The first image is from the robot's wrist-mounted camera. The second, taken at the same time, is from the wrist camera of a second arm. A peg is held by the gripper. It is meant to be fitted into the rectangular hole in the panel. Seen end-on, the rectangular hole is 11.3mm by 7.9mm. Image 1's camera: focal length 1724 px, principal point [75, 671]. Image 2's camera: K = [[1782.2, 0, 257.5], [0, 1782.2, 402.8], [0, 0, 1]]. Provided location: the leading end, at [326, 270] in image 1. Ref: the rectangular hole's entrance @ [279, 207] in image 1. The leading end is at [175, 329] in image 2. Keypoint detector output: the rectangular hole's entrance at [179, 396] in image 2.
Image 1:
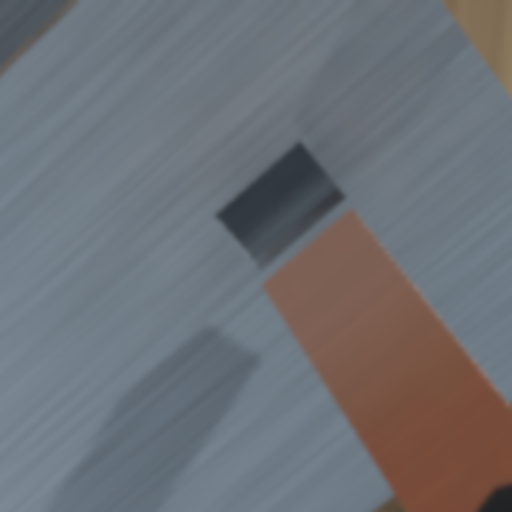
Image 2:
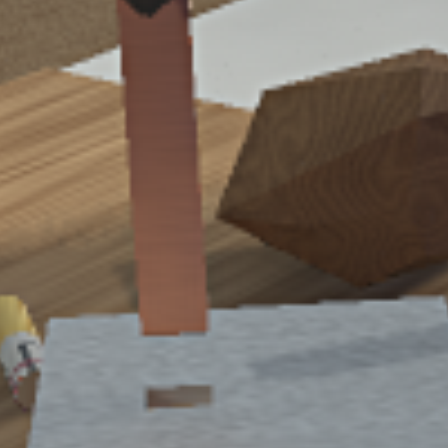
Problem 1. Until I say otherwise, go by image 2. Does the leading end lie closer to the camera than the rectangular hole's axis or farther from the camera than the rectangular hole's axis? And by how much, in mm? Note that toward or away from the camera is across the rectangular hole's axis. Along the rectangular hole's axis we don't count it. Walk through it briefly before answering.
Image 2: leading end at [175, 329], rectangular hole at [179, 396]
Image 1: leading end at [326, 270], rectangular hole at [279, 207]
Let g be the gap along the axis, d the offset away from image 2's camera, and s the offset to the right in image 2
s ≈ 0.2 mm
In image 2 it looks 11.1 mm out along the axis: 0.9 g + 0.44 d = 11.1
In image 1 it looks 7.6 mm out along the axis: 0.36 g + 0.92 d + 0.12 s = 7.6
Solving: g = 10.3 mm, d = 4.2 mm
=> farther, 4.2 mm
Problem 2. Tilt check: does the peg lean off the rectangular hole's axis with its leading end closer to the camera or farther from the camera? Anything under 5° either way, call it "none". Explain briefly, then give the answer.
If it were straight, the peg would be seen about 66° from end-on
It's seen about 74° from end-on
Its tail end leans 74 - 66 = 8° farther from the camera, so its leading end points closer to the camera
=> closer
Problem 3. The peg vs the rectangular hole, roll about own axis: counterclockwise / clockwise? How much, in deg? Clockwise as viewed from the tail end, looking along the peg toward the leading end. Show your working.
Across its leading end, its midline runs from [145, 331] to [205, 327]
Matched to the rectangular hole, that would run from [145, 331] to [205, 327]
So it's rolled about 0°
=> 0°
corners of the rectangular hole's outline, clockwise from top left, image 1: [212, 216], [300, 140], [346, 197], [260, 271]
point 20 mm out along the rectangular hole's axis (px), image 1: [323, 273]
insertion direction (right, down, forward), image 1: [-0.10, -0.53, 0.84]
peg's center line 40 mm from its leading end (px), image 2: [159, 86]
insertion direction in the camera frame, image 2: [0.04, 0.89, 0.45]
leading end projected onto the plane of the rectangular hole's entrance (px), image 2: [179, 385]
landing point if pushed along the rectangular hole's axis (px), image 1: [303, 236]
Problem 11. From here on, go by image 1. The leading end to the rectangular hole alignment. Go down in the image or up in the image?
up
